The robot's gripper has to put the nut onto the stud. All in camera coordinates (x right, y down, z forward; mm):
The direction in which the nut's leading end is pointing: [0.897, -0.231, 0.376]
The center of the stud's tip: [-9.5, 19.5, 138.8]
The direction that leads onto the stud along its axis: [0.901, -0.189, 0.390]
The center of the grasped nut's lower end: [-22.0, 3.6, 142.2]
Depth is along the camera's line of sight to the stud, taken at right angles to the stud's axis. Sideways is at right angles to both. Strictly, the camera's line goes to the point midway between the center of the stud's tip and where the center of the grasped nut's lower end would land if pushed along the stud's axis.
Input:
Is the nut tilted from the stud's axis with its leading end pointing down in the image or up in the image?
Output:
up
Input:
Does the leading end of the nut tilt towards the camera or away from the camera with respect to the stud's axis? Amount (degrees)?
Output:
1 deg towards
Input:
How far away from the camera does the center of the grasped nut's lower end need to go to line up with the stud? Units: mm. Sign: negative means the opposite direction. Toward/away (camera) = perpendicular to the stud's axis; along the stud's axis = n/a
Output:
-6
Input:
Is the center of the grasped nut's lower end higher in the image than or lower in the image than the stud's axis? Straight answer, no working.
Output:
higher
